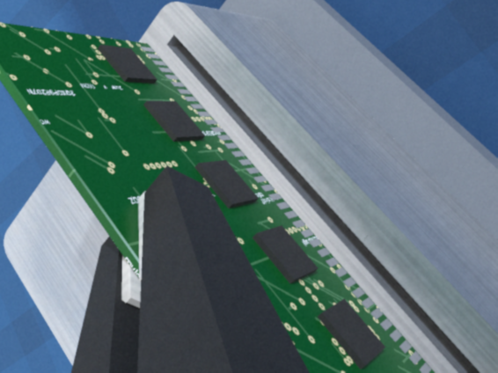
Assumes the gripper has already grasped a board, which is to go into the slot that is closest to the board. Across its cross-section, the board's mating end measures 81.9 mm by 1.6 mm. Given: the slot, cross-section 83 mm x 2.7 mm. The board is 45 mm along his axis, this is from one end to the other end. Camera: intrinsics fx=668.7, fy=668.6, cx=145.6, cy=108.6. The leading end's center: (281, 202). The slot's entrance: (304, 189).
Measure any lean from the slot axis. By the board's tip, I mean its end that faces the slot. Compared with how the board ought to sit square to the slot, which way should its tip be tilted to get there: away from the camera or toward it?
Toward it

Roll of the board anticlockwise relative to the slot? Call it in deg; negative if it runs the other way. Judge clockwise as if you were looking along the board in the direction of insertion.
0

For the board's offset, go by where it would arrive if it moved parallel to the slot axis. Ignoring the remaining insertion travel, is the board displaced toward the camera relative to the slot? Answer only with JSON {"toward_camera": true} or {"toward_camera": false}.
{"toward_camera": false}

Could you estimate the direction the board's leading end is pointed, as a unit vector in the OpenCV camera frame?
[0.60, 0.01, 0.80]

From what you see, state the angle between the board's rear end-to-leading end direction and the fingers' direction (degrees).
48°

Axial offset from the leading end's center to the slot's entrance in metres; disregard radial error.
0.0072 m

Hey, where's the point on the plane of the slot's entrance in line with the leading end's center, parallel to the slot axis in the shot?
(300, 197)

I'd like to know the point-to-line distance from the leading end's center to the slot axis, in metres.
0.0018 m
